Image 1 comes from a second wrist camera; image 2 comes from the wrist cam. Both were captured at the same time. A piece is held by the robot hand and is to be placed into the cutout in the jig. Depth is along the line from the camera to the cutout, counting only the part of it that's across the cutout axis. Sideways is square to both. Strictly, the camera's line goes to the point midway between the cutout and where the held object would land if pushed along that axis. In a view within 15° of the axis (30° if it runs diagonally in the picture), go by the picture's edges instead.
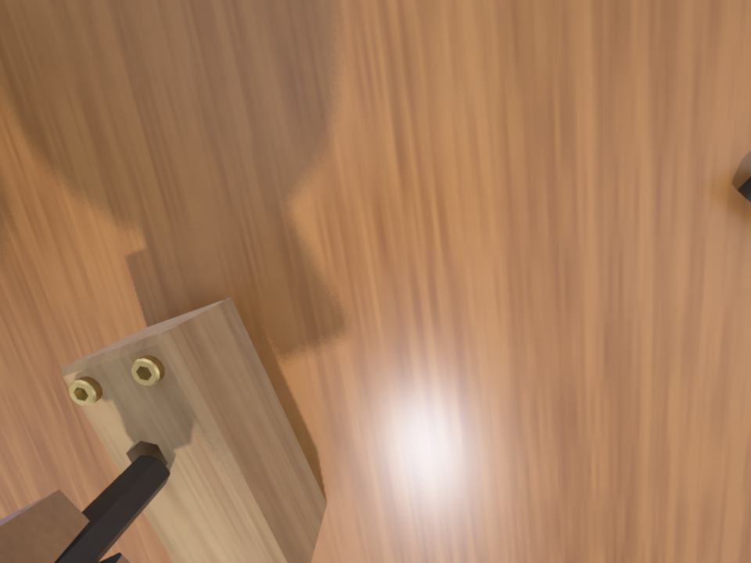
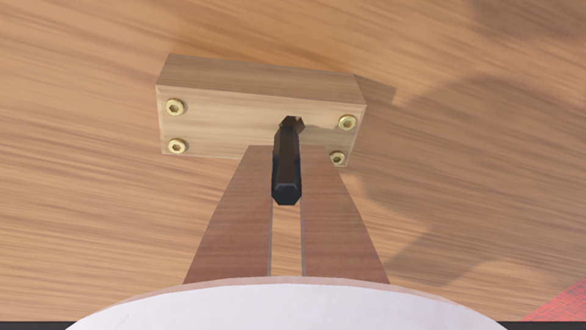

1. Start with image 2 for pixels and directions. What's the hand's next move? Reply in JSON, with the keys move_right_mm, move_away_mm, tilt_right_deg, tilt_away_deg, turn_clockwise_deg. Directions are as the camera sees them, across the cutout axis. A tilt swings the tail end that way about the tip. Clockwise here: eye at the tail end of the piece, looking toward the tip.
{"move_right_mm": 2.1, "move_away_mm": -2.1, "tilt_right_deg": 3, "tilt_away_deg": 9, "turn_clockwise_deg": 8}
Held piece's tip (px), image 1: [154, 467]
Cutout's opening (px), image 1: [146, 458]
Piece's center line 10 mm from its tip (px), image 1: [105, 520]
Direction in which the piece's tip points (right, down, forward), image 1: [0.20, -0.35, 0.92]
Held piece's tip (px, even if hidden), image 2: [286, 135]
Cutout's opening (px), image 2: [292, 126]
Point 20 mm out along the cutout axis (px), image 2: [297, 167]
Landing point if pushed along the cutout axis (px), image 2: [286, 132]
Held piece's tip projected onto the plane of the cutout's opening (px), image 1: [160, 461]
